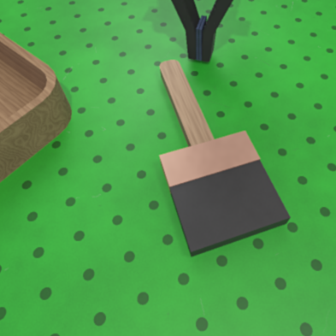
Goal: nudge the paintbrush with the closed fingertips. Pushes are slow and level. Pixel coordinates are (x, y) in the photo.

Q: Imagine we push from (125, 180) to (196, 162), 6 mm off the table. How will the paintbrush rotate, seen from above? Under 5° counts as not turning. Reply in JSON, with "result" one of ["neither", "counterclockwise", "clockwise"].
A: {"result": "neither"}
